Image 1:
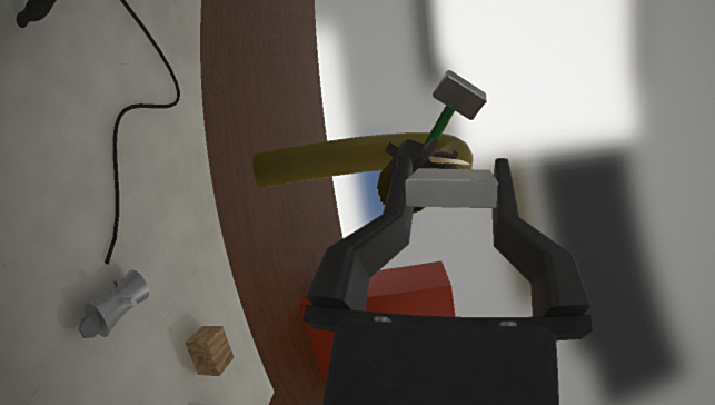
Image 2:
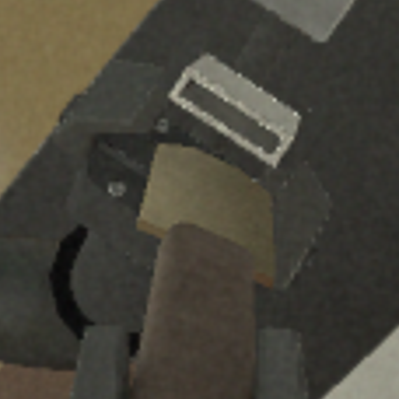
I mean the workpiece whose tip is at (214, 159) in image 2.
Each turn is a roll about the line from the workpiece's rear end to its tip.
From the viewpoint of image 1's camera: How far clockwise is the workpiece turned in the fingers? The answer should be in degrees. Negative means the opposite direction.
-25

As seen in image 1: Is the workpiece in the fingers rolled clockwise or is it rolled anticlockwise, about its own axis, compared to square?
anticlockwise

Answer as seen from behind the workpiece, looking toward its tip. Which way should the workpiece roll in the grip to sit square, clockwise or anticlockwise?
anticlockwise

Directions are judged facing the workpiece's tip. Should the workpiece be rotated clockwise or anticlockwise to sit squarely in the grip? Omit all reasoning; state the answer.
clockwise
